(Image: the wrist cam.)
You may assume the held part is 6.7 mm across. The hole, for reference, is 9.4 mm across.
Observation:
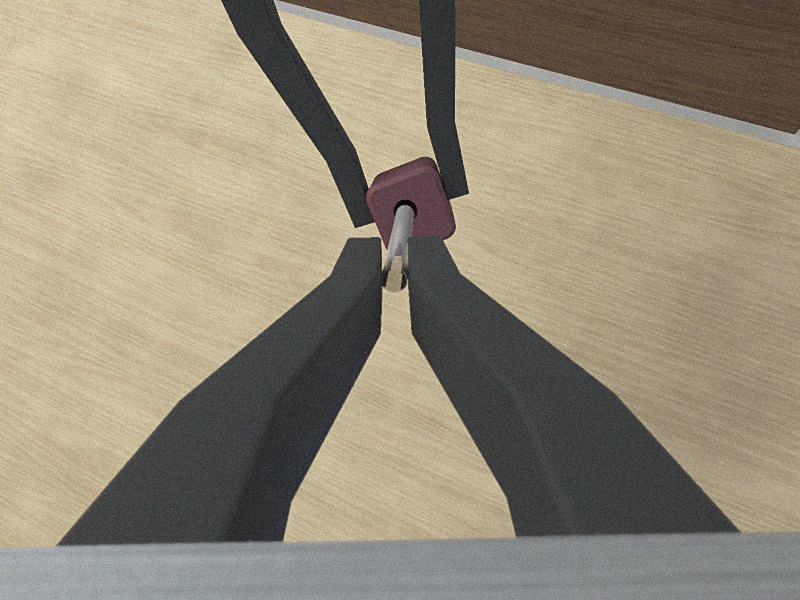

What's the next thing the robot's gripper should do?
It's lined up and straight, so slide it straight in.
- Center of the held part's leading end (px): (405, 214)
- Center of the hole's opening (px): (405, 211)
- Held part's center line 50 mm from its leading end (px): (399, 247)
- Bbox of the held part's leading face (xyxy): [396, 205, 413, 222]
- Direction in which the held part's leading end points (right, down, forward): [0.04, -0.34, 0.94]
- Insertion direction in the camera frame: [0.04, -0.34, 0.94]
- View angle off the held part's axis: 12°
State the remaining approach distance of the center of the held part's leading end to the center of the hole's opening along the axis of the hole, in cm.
Unclear from nearly end-on: about 0.4 to 2.8 cm. A look from the side would settle it.
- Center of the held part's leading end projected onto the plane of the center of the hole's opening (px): (405, 210)
